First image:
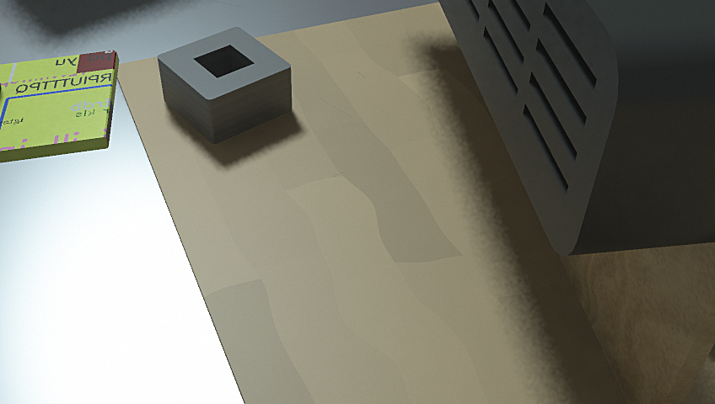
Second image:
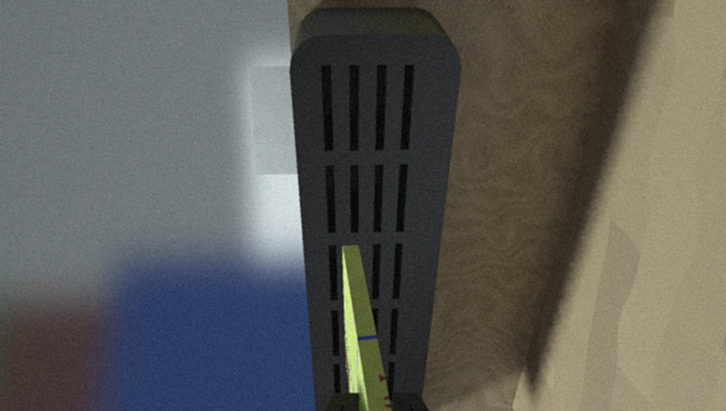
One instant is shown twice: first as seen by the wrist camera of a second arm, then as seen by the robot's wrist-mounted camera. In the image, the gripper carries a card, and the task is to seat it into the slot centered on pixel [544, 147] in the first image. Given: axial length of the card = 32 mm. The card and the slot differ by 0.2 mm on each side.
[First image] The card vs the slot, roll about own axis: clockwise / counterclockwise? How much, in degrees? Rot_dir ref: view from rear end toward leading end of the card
0°

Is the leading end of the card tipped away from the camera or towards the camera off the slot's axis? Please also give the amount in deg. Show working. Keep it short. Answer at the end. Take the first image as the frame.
Leading end at (112, 95)
10 mm back along its center line: (47, 104)
If it were straight, that would be at (46, 100)
The difference has a component of 0.8 px away from the camera
At about 1.53 px/mm, that's 0.8 / 1.53 = 0.5 mm
Its rear end leans asin(0.5 / 10) = 3° that way, so its leading end points towards the camera
Answer: towards, 3°

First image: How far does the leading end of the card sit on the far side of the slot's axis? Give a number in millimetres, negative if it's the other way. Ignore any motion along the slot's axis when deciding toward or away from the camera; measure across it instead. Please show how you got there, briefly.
The first image: leading end at (112, 95), slot at (544, 147)
The second image: leading end at (351, 308), slot at (407, 109)
Let g be the gap along the axis, d the offset away from the first image's camera, and s the offset downward in the first image
s ≈ -13.5 mm
In the first image it looks 64.7 mm out along the axis: 0.94 g + 0.35 d + 0.02 s = 64.7
In the second image it looks 24.9 mm out along the axis: 0.41 g + 0.87 d - 0.29 s = 24.9
Solving: g = 72.9 mm, d = -10.3 mm
Answer: -10.3

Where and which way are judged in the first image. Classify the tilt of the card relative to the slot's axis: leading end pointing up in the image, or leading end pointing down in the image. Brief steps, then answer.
Leading end at (112, 95)
10 mm back along its center line: (47, 104)
If it were straight, that would be at (46, 100)
The difference has a component of 4.4 px down in the image
At about 6.53 px/mm, that's 4.4 / 6.53 = 0.7 mm
Its rear end leans asin(0.7 / 10) = 4° that way, so its leading end points up in the image
Answer: up
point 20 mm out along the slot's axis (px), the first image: (436, 155)
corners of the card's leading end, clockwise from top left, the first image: (116, 49), (119, 60), (108, 148), (105, 136)
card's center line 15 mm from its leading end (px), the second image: (365, 398)
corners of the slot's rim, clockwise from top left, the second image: (404, 64), (414, 64), (409, 149), (400, 149)
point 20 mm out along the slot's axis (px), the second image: (417, 143)
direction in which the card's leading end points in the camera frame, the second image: [-0.13, -0.56, 0.82]
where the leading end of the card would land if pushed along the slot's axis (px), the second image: (344, 109)
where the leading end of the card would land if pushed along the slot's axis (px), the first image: (563, 68)

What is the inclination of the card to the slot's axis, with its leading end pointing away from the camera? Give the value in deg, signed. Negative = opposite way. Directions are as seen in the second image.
-1

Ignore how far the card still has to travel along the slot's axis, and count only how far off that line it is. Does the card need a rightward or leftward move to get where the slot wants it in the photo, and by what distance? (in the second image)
Rightward, 16.7 mm

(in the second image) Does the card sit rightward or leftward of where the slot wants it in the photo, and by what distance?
Leftward, 16.7 mm
